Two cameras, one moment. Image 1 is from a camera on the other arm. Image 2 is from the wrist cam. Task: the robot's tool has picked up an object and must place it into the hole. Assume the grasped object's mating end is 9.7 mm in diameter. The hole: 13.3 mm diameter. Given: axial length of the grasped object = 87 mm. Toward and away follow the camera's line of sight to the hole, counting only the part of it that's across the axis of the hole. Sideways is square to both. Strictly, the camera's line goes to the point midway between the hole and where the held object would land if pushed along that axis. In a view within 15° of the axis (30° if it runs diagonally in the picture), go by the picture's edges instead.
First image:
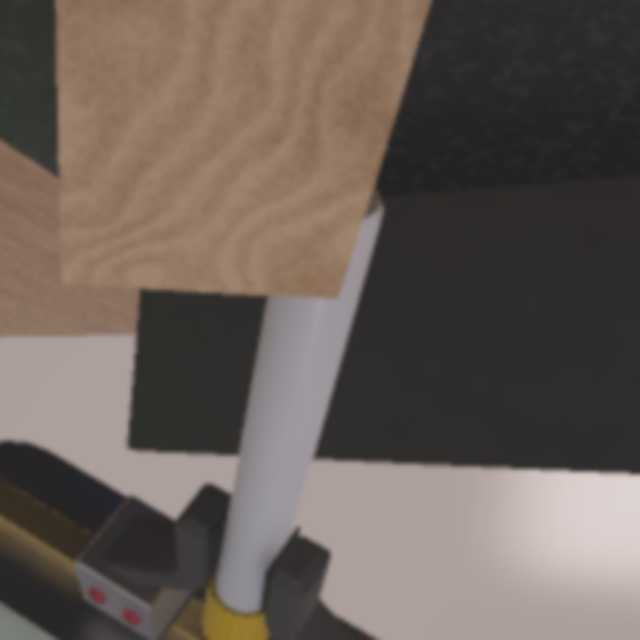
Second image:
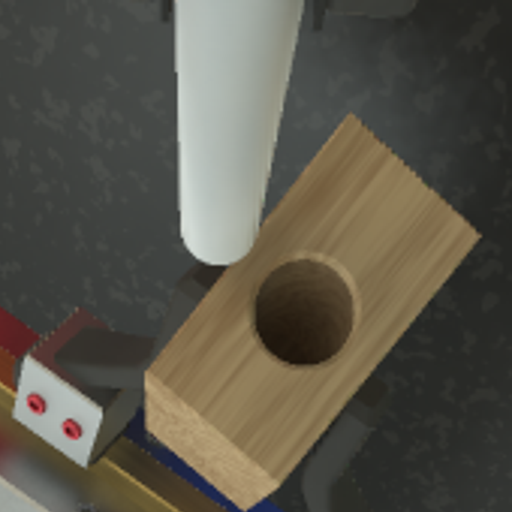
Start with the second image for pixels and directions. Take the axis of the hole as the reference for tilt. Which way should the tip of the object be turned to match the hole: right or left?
Left
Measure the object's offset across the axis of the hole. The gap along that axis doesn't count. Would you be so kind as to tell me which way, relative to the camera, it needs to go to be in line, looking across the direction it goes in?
Toward the camera
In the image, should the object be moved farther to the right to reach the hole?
Yes
